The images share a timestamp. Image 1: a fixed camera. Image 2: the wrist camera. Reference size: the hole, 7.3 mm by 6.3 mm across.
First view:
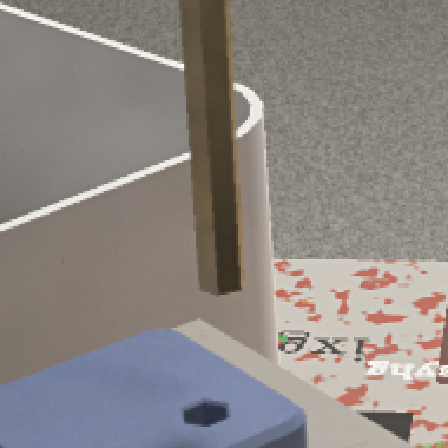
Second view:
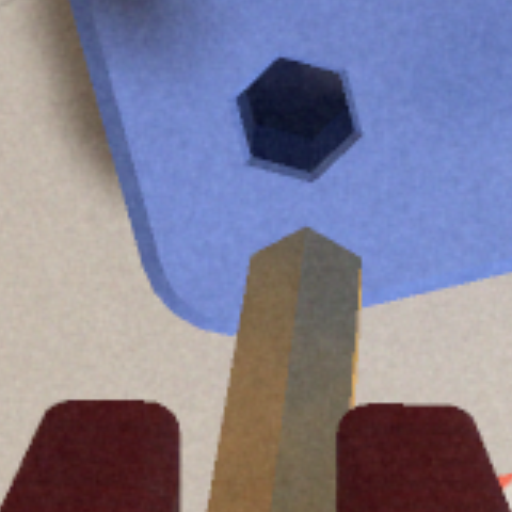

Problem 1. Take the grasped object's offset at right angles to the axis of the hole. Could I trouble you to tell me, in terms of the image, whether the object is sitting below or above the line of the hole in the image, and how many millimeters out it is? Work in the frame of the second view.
Below, 5 mm
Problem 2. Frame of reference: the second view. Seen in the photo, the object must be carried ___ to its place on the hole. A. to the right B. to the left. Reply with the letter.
B
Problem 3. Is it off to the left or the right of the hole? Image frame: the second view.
right
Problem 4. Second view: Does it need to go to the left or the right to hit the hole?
left
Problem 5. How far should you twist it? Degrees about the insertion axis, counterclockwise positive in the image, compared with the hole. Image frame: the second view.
+15
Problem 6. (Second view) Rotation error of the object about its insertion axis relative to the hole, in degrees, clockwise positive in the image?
+15
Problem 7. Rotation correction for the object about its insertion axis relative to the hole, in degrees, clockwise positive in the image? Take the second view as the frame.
-15
